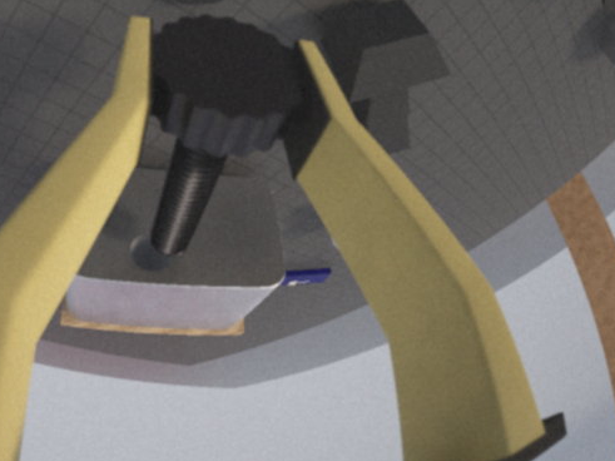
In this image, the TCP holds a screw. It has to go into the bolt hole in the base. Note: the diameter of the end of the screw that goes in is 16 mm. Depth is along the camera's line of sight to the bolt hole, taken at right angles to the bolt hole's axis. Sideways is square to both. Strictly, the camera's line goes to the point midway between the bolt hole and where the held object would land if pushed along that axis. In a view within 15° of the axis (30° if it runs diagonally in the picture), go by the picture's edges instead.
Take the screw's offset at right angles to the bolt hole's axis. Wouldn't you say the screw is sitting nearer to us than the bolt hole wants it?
No
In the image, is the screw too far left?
No
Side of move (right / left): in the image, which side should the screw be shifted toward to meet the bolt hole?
Left
